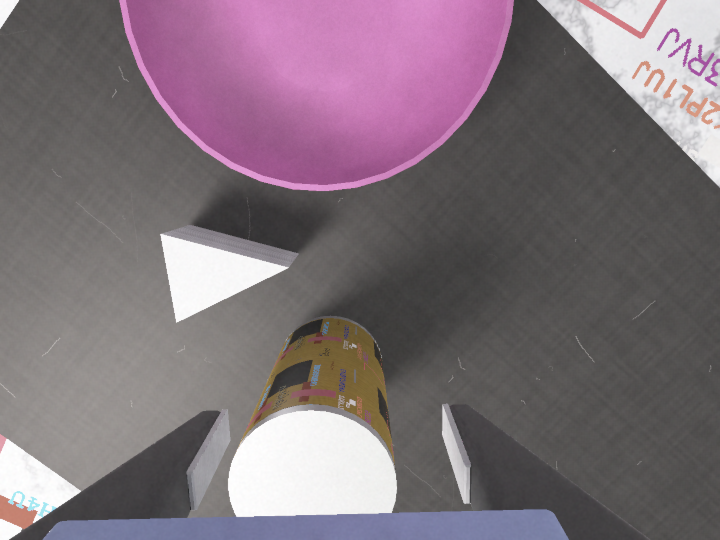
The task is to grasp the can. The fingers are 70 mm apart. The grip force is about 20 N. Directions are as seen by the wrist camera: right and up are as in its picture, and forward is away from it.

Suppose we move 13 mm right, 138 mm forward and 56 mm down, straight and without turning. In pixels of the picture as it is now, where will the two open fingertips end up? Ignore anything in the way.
(310, 443) and (424, 440)

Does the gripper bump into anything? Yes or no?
Yes
